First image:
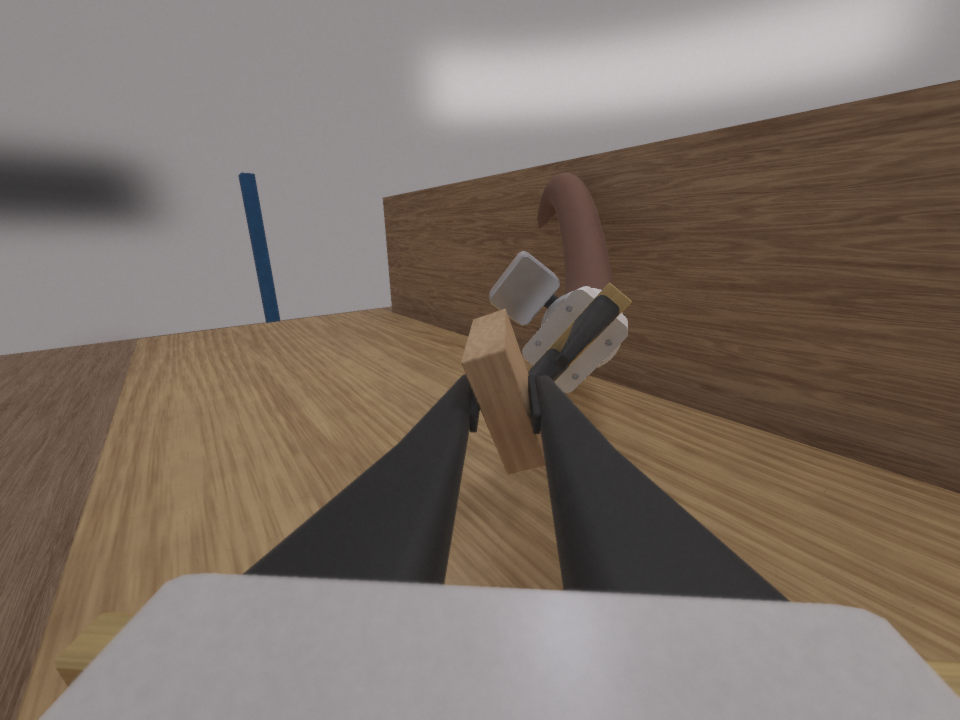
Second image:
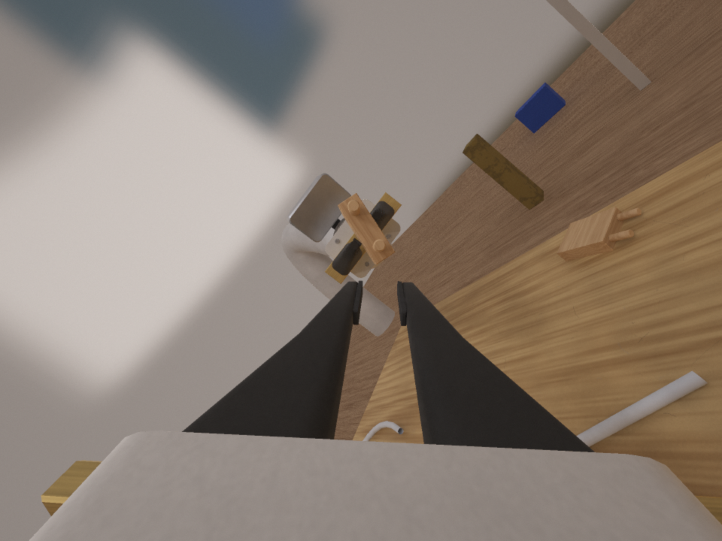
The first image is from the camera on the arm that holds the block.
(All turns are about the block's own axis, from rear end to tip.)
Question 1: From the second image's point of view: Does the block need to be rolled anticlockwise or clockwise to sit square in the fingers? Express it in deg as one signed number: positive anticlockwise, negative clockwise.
+19.0
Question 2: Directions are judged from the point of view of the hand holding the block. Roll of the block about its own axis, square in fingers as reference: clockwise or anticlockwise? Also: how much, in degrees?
anticlockwise, 19.0°
